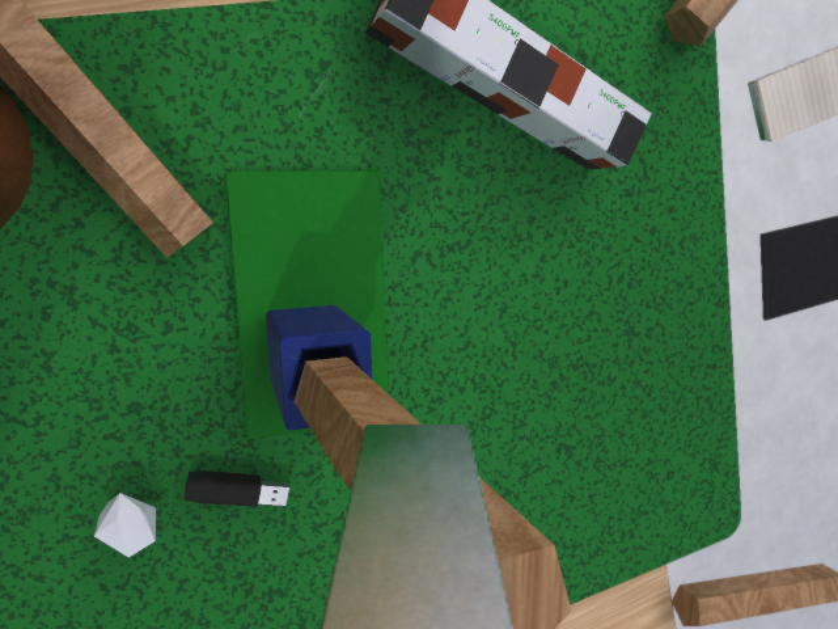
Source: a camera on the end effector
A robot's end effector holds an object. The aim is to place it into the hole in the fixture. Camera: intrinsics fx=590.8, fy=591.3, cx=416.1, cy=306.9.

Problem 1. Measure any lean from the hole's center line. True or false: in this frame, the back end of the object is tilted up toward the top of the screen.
False
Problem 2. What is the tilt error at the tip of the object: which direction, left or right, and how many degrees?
Left, 4.6°
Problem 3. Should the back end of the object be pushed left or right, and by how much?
Left, 4.6°
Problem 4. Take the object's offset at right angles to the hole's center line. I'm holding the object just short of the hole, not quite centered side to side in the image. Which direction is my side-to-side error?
Leftward.
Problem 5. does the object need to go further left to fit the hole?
no
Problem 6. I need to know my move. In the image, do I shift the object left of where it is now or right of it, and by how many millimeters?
Right of it, 0.9 mm
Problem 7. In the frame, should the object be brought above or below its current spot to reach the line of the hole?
Above
